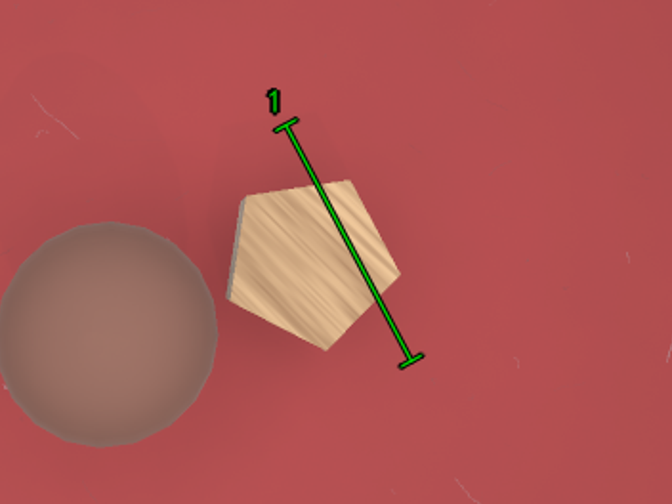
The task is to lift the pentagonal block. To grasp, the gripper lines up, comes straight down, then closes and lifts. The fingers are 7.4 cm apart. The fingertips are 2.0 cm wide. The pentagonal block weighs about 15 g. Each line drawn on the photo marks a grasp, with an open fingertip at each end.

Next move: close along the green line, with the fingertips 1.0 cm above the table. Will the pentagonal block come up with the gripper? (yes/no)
yes
